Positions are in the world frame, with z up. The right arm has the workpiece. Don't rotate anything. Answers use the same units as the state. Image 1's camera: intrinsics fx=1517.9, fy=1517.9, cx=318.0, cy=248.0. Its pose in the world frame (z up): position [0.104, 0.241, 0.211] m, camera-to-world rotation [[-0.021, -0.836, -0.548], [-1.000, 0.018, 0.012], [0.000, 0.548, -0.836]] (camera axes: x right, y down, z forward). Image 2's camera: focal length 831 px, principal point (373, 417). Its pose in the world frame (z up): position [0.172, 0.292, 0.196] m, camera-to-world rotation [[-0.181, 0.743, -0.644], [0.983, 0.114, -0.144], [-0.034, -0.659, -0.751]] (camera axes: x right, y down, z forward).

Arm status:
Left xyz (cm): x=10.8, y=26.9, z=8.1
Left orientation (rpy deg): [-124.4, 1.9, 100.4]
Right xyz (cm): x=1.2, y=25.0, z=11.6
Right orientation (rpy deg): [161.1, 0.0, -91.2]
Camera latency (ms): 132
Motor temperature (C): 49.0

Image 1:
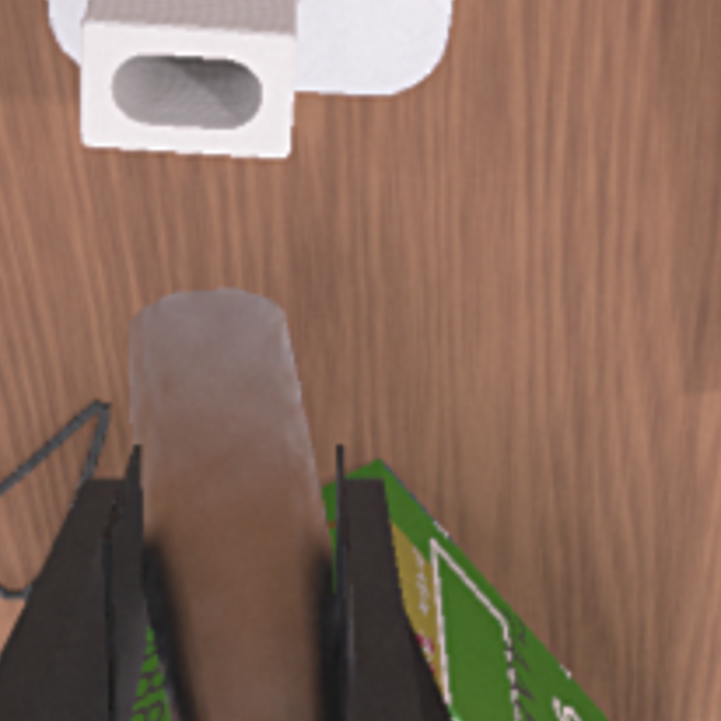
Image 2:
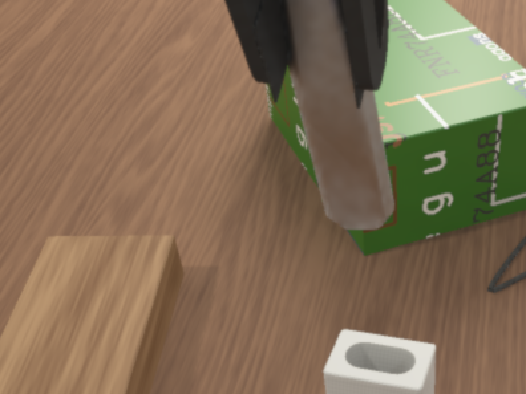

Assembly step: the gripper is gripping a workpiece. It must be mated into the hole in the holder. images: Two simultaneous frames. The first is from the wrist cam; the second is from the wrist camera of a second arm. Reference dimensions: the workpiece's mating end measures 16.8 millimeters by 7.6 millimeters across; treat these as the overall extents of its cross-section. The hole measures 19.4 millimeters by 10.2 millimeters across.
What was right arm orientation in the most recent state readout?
[161.1, 0.0, -91.2]

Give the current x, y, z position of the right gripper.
x=1.2, y=25.0, z=11.6

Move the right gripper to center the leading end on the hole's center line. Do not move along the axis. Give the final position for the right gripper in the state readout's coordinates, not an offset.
x=1.8, y=25.4, z=11.6
